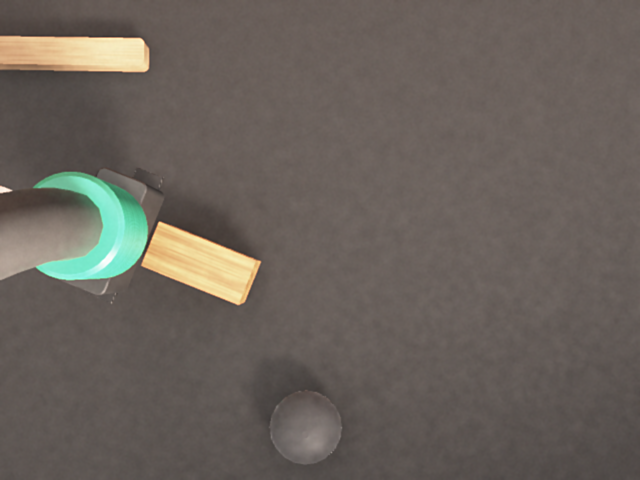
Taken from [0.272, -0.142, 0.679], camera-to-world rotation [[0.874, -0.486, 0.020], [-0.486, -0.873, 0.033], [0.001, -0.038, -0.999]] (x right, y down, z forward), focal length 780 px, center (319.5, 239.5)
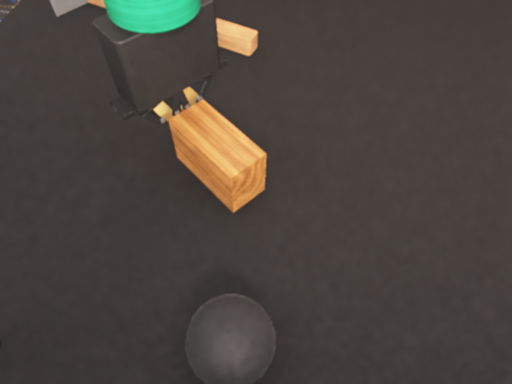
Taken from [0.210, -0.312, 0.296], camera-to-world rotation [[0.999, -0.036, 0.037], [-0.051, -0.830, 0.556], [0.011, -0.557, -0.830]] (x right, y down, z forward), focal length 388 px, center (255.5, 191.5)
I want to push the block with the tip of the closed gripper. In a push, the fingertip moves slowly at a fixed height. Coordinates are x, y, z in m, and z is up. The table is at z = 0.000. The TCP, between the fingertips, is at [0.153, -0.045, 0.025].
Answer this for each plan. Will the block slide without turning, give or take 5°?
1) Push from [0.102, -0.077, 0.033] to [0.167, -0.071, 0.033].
No.
